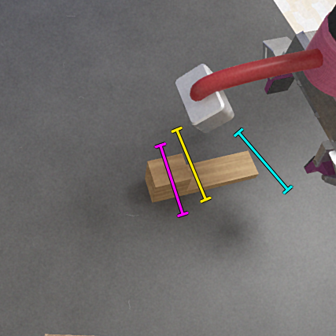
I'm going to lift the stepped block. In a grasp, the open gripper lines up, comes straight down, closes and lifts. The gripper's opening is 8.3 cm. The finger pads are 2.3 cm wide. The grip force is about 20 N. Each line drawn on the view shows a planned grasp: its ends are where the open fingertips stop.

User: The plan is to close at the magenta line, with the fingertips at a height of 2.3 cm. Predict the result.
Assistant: It's held firmly, and lifts cleanly.
